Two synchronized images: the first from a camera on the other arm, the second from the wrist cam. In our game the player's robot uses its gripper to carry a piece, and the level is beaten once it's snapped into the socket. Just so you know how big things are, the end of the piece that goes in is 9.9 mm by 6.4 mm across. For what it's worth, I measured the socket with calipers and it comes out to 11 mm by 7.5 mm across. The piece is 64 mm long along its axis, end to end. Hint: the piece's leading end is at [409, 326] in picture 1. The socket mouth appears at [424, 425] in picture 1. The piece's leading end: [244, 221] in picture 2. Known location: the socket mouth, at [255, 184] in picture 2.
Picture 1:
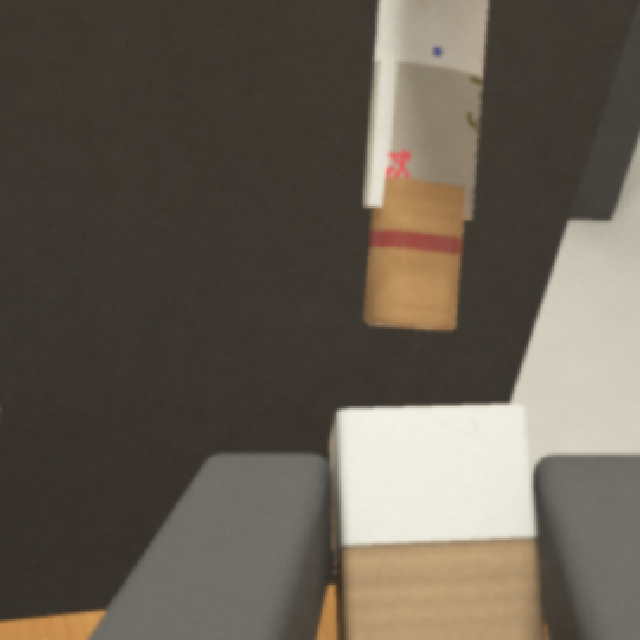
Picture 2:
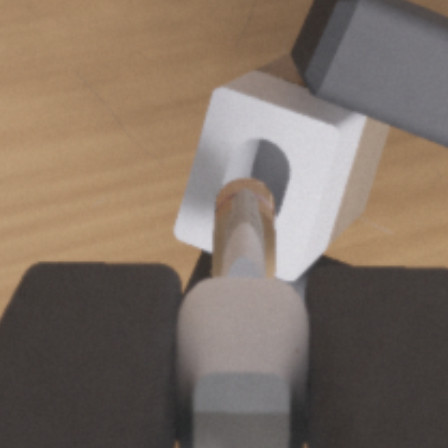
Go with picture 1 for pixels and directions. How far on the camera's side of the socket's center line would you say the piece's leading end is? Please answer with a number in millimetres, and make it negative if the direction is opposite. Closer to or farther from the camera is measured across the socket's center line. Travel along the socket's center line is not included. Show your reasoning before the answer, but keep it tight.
Picture 1: tip at [409, 326], socket at [424, 425]
Picture 2: tip at [244, 221], socket at [255, 184]
Let g be the gap along the axis, d the offset away from picture 1's camera, and s the offset to the right in picture 1
s ≈ -0.9 mm
In picture 1 it looks 10.4 mm out along the axis: 0.97 g - 0.22 d = 10.4
In picture 2 it looks 2.6 mm across the axis (down is positive): -0.88 d - 0.48 s = 2.6
Solving: g = 10.2 mm, d = -2.5 mm
Answer: 2.5
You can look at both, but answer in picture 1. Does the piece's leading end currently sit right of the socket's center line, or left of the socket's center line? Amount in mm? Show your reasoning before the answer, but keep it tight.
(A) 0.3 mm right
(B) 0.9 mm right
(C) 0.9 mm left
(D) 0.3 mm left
Tip at [409, 326], socket at [424, 425]
Gap along the axis ≈ 10.1 mm
Pushed straight in, it lands at [415, 420]
Its miss has a component of 8.8 px left
Scale that way ≈ 9.62 px/mm
Offset = 8.8 / 9.62 = 0.9 mm
Answer: C
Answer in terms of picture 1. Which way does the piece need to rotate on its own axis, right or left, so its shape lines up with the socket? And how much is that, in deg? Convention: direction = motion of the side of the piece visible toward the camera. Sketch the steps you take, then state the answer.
Across its tip, its midline runs from [368, 323] to [449, 330]
Matched to the socket, that would run from [365, 323] to [452, 330]
So it's rolled about 16° right
Answer: 16° left
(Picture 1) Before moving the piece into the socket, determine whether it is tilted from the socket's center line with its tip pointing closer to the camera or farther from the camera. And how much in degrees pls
15° farther
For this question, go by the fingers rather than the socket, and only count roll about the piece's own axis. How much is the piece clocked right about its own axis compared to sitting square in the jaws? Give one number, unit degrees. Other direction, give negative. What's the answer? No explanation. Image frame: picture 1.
0
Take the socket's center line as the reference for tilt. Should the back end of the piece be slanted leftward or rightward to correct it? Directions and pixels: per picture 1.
It should be slanted leftward.
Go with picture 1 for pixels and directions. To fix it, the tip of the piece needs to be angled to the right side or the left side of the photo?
It needs to be angled to the right side.
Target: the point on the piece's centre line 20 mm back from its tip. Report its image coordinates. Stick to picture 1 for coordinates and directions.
[423, 139]
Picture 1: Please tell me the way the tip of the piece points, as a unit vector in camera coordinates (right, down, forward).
[-0.07, 0.99, -0.07]
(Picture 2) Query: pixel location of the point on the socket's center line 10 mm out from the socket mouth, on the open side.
[228, 203]
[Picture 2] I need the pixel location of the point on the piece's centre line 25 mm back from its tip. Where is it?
[243, 281]
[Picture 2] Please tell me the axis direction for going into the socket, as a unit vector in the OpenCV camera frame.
[0.29, -0.10, 0.95]
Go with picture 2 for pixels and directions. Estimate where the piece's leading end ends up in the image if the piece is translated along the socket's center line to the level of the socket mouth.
[270, 200]
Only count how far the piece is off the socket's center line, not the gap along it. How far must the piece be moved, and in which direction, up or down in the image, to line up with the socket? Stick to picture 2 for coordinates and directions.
1.8 mm up
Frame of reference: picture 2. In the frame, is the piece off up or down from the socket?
down
